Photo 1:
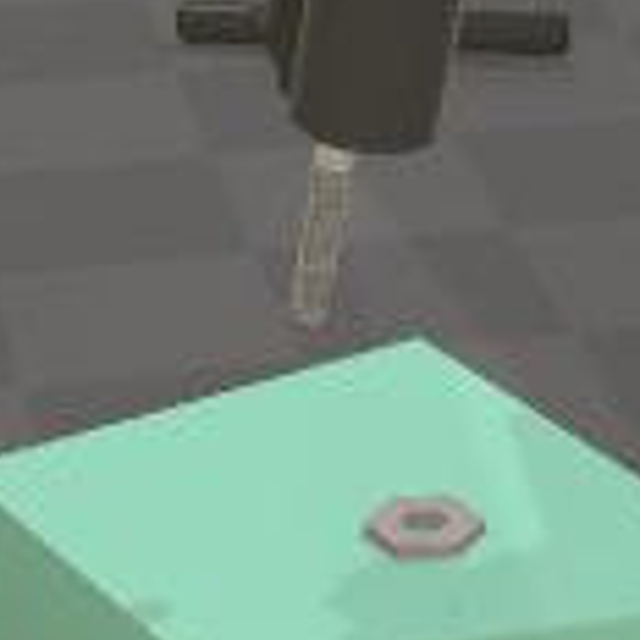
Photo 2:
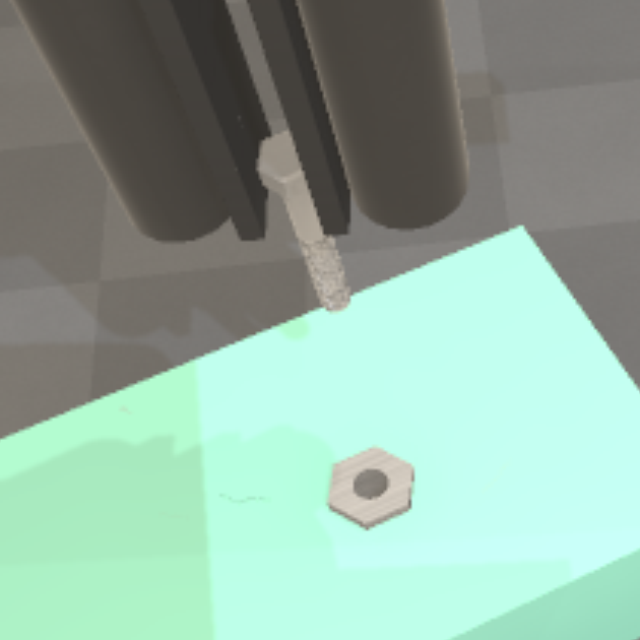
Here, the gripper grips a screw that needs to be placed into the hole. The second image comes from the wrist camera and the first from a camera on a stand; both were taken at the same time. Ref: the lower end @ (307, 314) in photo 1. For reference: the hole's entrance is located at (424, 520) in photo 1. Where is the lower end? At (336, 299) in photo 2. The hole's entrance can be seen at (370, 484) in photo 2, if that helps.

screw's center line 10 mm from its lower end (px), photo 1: (328, 192)
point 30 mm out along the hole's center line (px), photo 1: (421, 159)
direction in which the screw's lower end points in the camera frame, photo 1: [-0.16, 0.93, 0.33]
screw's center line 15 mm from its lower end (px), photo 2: (305, 210)
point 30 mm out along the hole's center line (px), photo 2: (321, 289)
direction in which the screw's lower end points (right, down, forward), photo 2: [0.05, 0.41, 0.91]
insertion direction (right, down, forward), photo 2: [0.05, 0.57, 0.82]
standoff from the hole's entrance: 18 mm
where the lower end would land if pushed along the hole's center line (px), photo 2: (363, 414)
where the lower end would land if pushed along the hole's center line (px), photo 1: (312, 534)

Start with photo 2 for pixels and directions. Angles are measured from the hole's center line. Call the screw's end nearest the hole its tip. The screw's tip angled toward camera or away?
away

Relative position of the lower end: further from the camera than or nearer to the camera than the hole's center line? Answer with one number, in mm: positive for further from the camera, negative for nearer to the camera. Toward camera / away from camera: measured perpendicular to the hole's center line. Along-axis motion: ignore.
9

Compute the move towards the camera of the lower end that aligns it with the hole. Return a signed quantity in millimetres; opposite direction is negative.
9
